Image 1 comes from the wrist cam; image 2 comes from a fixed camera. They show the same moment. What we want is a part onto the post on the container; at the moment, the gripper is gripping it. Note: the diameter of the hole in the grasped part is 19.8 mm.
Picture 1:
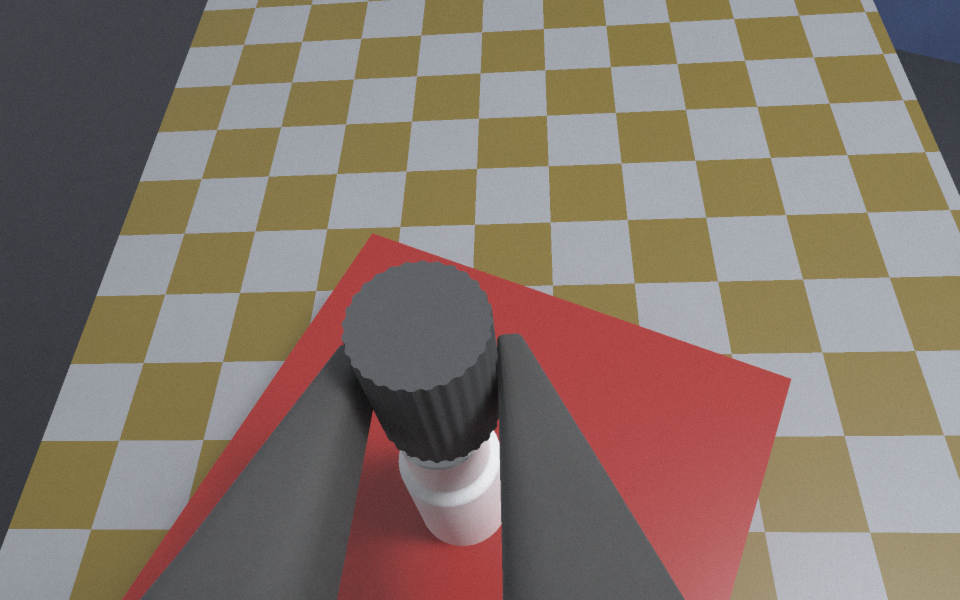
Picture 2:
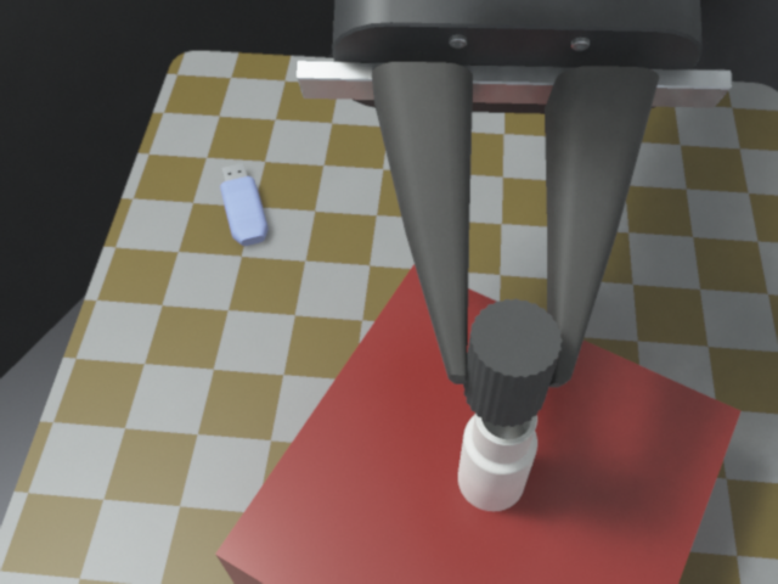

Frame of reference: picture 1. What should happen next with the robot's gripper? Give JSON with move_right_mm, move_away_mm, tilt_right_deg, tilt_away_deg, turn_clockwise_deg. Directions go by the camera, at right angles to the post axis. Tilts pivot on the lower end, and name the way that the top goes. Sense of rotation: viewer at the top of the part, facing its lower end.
{"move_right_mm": -1.6, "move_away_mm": 2.0, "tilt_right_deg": 0, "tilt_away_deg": 0, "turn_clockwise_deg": 0}
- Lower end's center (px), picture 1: [440, 402]
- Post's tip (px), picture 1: [439, 425]
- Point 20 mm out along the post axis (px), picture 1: [426, 383]
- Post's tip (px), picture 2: [506, 416]
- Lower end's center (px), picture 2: [504, 389]
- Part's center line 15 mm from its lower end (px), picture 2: [509, 364]
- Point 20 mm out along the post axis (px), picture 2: [513, 385]
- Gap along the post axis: 14.6 mm
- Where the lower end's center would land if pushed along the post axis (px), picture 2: [499, 411]
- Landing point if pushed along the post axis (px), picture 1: [449, 431]
